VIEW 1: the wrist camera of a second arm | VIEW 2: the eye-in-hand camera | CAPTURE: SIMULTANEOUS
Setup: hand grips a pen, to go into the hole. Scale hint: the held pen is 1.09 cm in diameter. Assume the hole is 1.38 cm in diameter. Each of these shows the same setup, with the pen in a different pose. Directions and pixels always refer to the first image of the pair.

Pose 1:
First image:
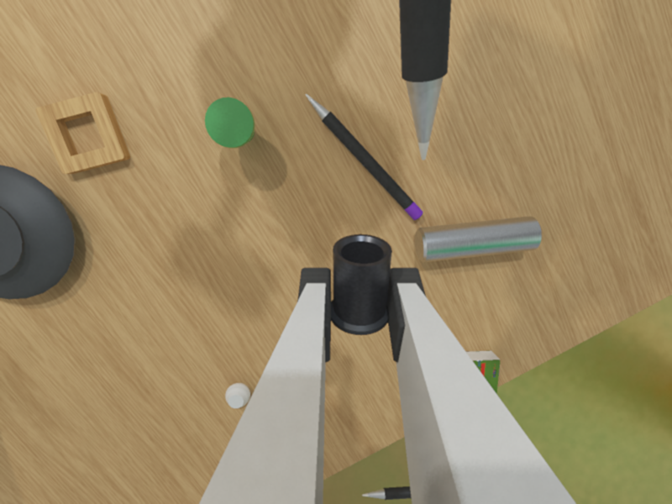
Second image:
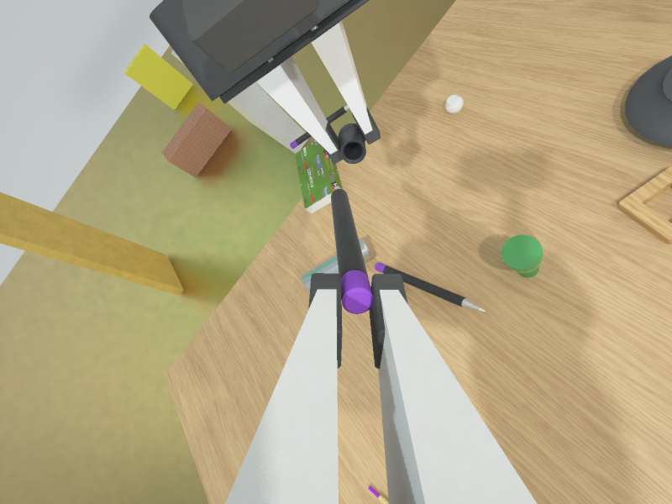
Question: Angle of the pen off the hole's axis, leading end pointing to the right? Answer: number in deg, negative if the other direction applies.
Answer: 7
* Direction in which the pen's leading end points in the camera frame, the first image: [0.16, 0.71, 0.68]

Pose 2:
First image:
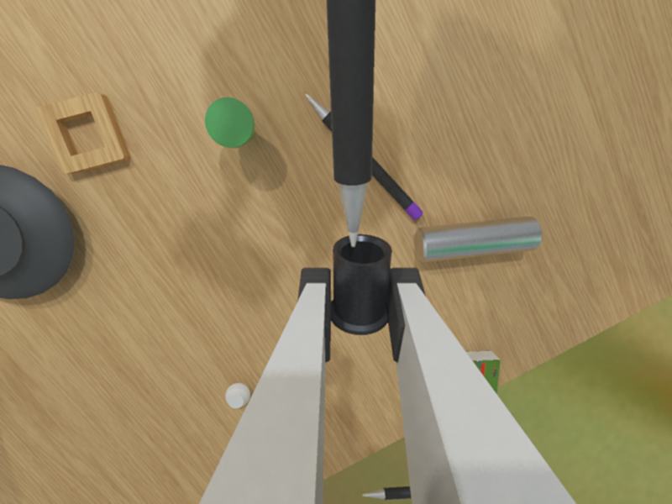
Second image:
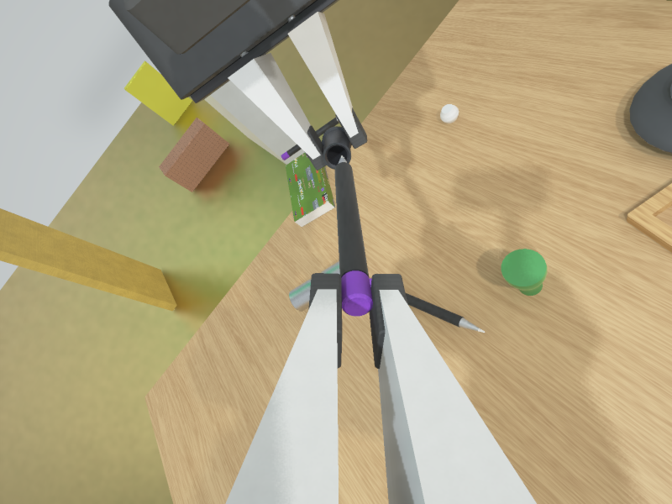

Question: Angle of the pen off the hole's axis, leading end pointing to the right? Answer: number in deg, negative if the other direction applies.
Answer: 2
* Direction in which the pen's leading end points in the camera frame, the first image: [0.04, 0.83, 0.56]

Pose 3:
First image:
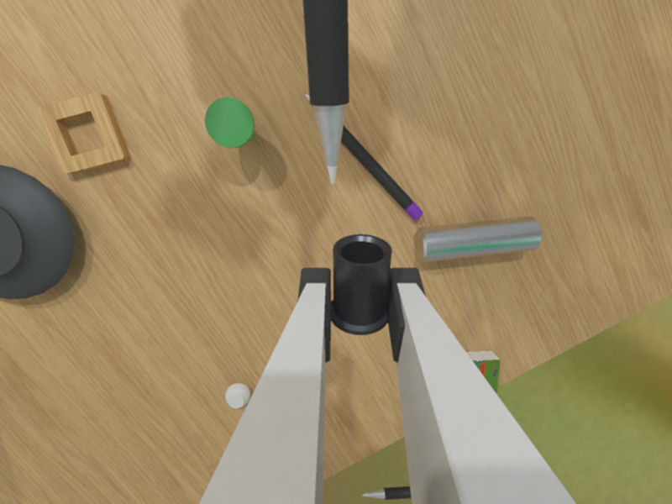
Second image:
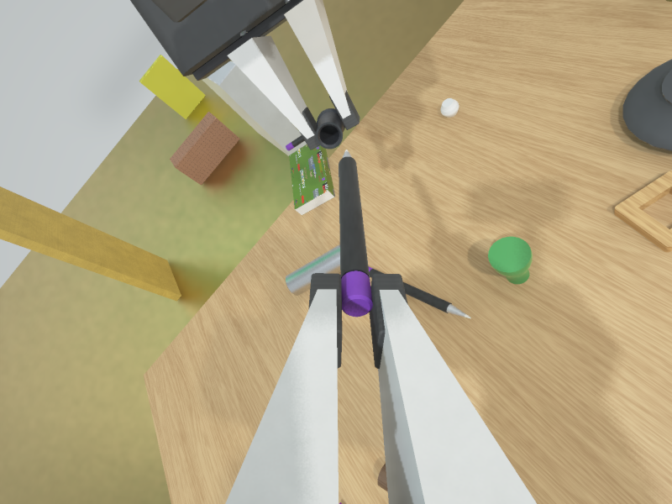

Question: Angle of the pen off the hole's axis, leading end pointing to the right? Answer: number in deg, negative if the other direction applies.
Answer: 2
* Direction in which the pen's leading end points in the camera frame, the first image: [0.03, 0.85, 0.53]

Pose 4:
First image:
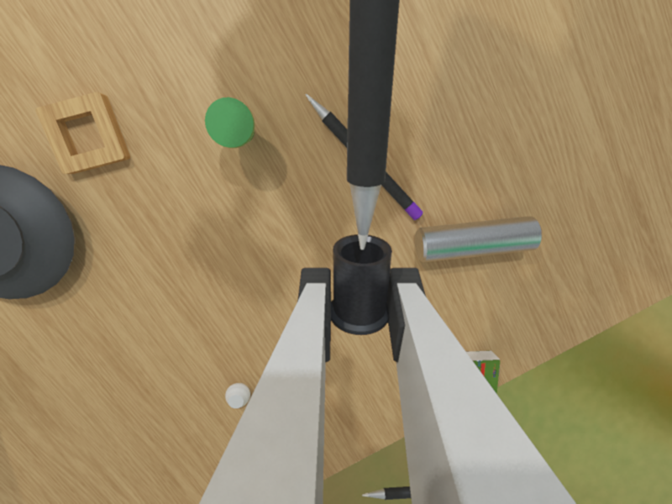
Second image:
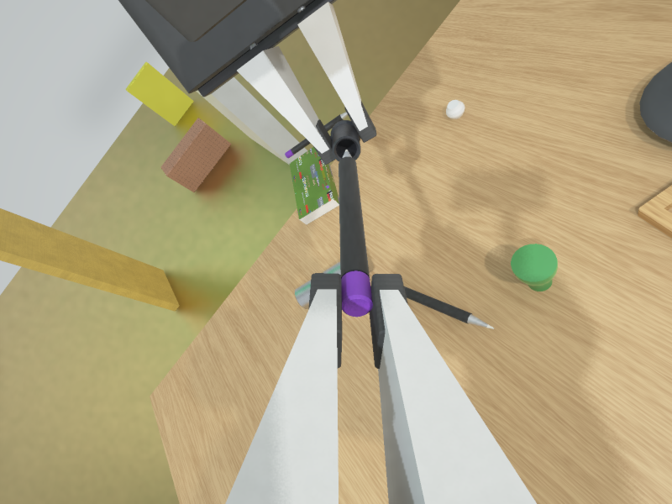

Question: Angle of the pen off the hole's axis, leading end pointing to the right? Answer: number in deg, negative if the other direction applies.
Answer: 0
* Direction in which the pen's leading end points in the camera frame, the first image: [0.00, 0.84, 0.55]

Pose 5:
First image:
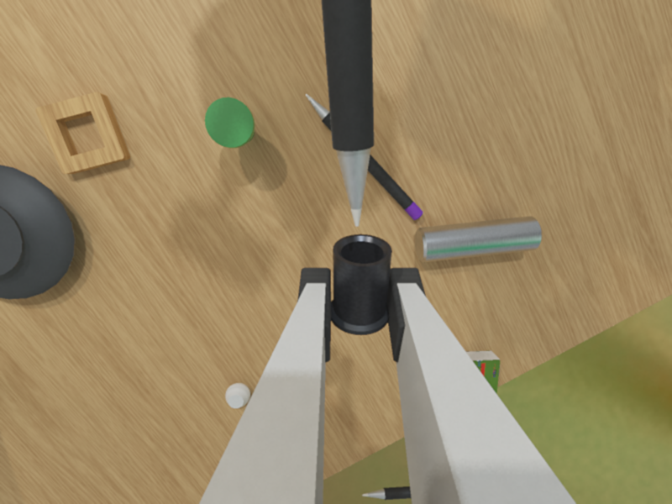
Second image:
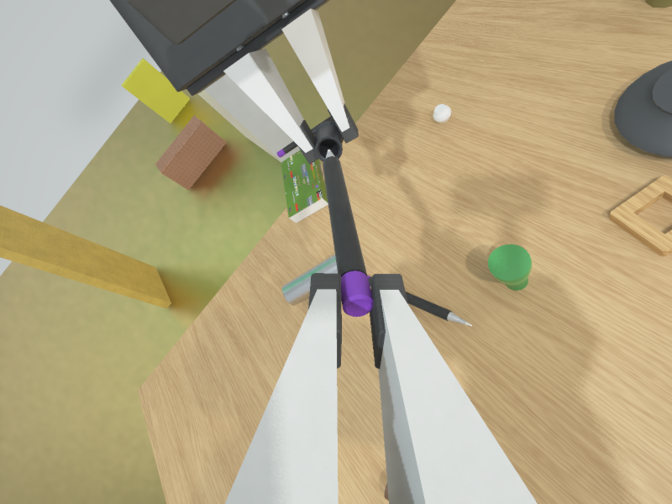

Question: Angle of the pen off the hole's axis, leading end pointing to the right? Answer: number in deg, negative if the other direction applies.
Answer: 4
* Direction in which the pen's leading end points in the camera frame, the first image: [0.07, 0.86, 0.51]
